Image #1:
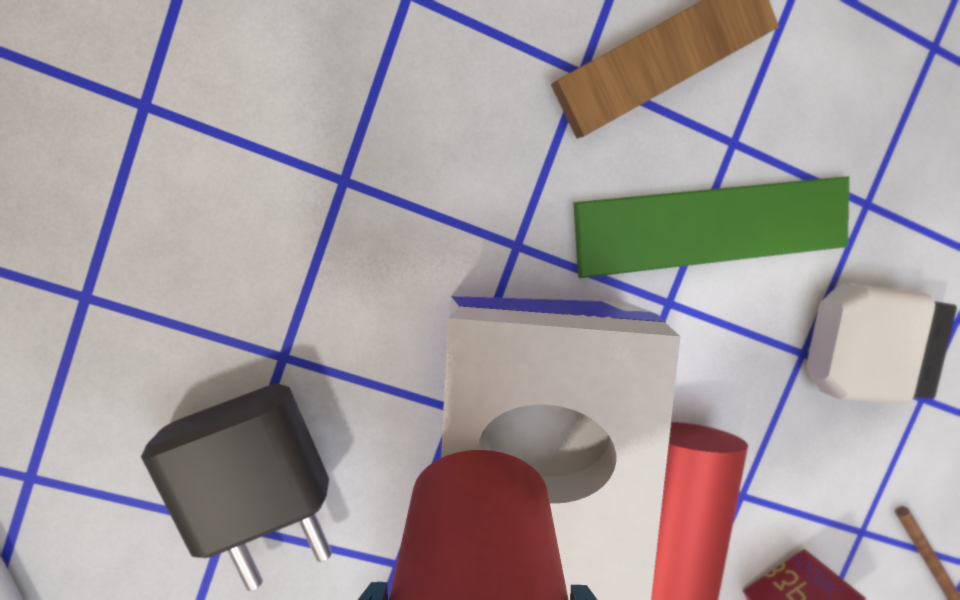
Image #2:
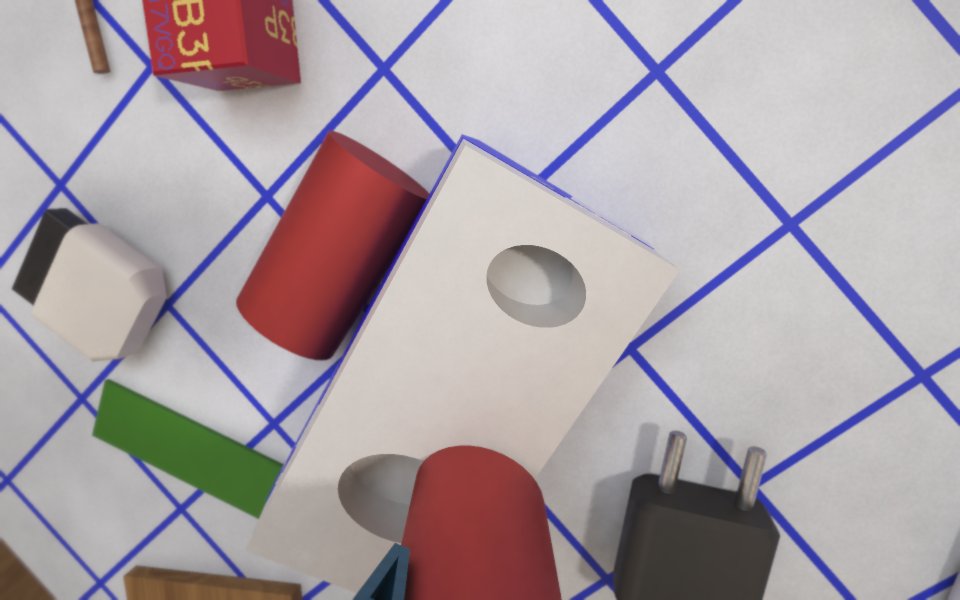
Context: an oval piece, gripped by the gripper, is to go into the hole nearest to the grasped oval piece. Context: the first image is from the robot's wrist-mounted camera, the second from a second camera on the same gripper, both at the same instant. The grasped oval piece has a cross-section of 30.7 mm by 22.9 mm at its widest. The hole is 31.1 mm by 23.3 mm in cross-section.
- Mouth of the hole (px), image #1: [546, 454]
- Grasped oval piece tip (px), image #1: [480, 496]
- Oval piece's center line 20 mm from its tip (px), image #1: [479, 552]
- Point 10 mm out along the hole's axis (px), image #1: [546, 473]
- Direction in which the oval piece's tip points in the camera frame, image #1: [0.01, -0.22, 0.98]
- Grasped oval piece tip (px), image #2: [480, 495]
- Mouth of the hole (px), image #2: [403, 500]
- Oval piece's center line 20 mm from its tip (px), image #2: [479, 552]
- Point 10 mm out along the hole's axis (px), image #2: [400, 531]
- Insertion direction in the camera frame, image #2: [-0.05, -0.33, 0.94]
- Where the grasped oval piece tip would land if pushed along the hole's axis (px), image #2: [479, 490]
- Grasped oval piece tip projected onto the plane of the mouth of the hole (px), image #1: [481, 492]

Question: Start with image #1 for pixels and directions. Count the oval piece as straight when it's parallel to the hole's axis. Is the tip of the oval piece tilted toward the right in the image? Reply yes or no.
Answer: no

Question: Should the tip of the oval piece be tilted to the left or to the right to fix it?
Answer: The tip should be tilted to the right.

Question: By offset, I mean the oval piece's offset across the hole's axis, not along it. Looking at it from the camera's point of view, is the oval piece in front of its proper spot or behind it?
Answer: behind

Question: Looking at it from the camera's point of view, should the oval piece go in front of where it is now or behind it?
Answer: front

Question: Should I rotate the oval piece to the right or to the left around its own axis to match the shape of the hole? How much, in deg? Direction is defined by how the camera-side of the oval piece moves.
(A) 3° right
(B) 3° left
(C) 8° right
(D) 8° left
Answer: A

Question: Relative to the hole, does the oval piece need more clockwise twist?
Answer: Yes.

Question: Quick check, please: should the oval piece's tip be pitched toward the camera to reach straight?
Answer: No

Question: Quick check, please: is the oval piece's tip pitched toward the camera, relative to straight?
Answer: Yes
